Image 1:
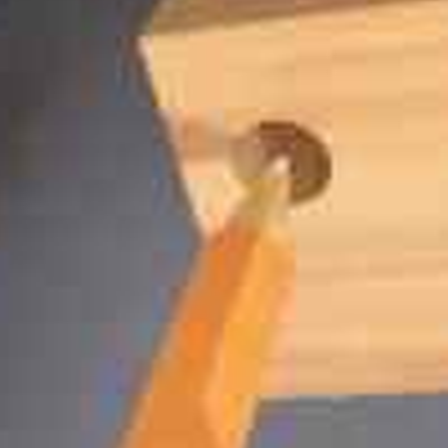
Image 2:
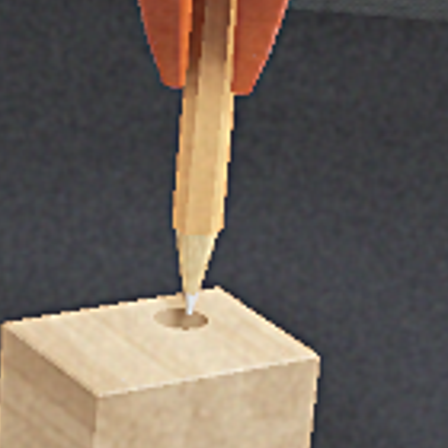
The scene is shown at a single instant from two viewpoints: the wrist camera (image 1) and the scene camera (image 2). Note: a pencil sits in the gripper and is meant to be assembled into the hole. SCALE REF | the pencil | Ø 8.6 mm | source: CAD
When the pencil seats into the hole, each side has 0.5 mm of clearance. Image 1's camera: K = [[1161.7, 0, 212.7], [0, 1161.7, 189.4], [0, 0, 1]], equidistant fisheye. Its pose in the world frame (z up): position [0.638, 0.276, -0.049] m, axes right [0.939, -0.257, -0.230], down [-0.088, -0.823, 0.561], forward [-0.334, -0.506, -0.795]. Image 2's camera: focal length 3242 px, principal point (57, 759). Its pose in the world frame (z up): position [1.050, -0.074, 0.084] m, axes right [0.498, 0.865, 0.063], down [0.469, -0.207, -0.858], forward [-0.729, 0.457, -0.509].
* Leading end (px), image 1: (282, 159)
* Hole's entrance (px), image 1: (281, 164)
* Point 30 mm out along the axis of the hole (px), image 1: (205, 387)
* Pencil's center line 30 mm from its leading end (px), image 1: (205, 386)
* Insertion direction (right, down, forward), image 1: [0.23, -0.56, 0.80]
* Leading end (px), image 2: (189, 313)
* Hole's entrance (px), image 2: (180, 318)
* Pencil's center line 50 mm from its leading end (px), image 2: (214, 38)
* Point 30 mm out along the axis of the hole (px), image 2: (195, 157)
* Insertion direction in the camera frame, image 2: [-0.06, 0.86, 0.51]
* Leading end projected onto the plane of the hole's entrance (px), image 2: (188, 319)
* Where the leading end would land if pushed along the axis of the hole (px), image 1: (284, 152)
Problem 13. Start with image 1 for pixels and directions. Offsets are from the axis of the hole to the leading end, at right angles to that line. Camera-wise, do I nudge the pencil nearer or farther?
farther
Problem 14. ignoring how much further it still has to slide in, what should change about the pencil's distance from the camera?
make it farther
